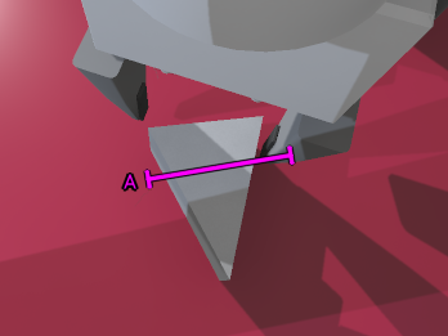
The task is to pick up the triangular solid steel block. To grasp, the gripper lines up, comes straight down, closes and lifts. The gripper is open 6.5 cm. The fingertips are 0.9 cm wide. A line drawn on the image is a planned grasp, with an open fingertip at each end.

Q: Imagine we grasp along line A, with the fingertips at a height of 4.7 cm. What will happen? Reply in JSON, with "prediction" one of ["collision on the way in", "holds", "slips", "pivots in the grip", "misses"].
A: {"prediction": "misses"}
